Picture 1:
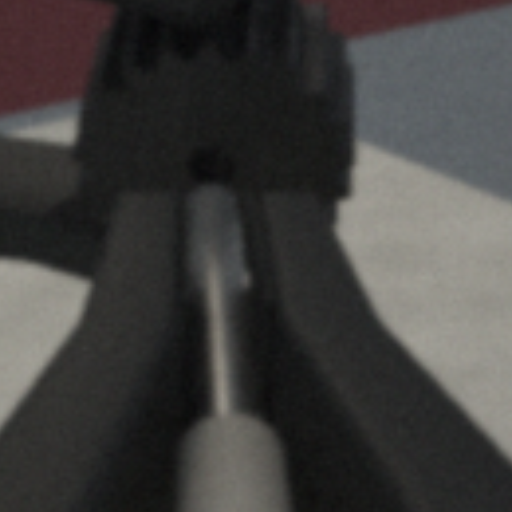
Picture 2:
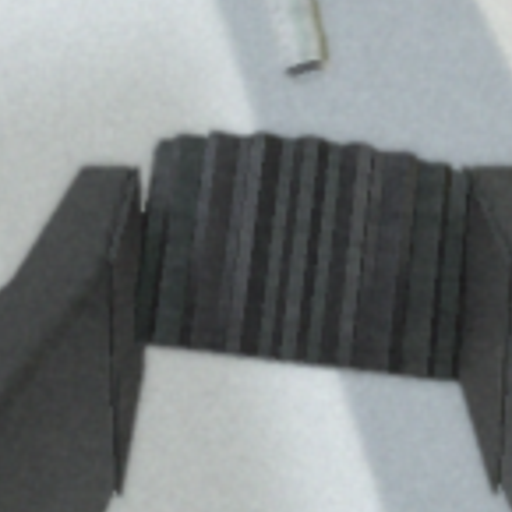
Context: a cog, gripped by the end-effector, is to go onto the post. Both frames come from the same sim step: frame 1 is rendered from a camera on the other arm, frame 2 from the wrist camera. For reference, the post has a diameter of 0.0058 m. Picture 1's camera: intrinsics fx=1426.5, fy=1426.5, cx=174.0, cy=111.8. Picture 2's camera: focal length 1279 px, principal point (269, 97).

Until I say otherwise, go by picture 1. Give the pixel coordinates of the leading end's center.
(212, 167)
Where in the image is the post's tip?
(211, 205)
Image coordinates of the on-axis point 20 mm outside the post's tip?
(207, 153)
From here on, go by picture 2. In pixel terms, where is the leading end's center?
(313, 165)
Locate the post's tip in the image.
(308, 77)
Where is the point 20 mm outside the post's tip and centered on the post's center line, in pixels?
(347, 254)
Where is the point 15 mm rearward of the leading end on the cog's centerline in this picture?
(297, 305)
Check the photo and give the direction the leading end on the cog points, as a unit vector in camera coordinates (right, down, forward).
[0.12, -0.97, 0.21]
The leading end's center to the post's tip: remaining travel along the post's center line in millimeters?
10 mm
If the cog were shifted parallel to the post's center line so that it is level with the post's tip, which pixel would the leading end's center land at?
(295, 81)
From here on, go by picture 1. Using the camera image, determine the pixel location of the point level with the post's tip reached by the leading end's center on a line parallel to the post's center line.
(214, 193)
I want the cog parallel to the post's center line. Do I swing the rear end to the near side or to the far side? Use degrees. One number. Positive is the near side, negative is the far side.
-17
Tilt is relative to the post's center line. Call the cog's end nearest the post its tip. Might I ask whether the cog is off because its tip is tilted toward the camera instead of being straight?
No
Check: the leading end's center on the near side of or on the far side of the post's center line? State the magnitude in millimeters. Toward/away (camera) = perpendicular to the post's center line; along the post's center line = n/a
near side, 1 mm
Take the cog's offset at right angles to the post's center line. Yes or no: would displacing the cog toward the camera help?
No
